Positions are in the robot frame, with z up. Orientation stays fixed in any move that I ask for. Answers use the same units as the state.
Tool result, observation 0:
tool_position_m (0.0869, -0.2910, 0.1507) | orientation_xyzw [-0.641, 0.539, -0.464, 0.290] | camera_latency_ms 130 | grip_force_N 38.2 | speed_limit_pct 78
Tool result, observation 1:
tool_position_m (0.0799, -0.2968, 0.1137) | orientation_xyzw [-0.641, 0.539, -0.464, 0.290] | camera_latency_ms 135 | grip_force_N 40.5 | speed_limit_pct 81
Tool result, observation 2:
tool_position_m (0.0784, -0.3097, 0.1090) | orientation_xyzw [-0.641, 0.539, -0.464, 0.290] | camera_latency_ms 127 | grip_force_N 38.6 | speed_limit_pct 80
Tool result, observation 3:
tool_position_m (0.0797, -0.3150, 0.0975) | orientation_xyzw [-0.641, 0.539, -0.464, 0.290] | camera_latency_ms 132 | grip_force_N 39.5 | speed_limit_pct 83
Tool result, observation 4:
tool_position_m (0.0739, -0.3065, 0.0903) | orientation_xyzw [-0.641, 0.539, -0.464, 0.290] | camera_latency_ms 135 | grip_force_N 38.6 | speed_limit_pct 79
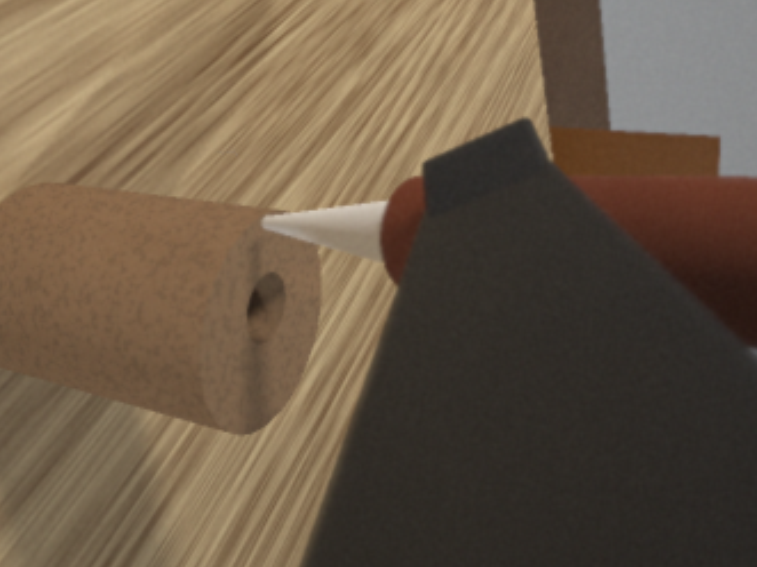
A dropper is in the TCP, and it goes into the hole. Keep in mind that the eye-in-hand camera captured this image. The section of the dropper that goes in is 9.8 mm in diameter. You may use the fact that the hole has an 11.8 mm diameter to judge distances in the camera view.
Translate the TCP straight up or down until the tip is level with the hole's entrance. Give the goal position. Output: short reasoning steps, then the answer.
Now at (0.0739, -0.3065, 0.0903)
Move by (0.0000, 0.0000, -0.0030)
x: 0.0739 + 0.0000 = 0.0739
y: -0.3065 + 0.0000 = -0.3065
z: 0.0903 - 0.0030 = 0.0873
So: (0.0739, -0.3065, 0.0873)
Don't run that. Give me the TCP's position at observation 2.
(0.0784, -0.3097, 0.1090)
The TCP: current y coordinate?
-0.3065
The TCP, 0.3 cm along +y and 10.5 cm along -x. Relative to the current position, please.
(-0.1050, 0.0030, 0.0000)
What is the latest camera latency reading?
135 ms
